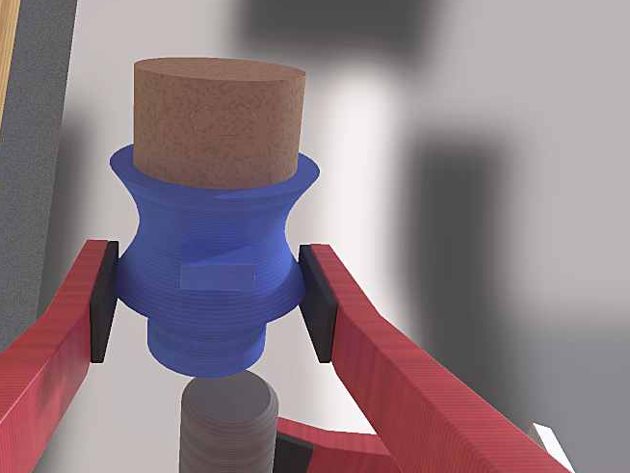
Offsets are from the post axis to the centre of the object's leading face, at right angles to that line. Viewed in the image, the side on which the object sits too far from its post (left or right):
Left
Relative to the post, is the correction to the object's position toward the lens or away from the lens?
Toward the lens
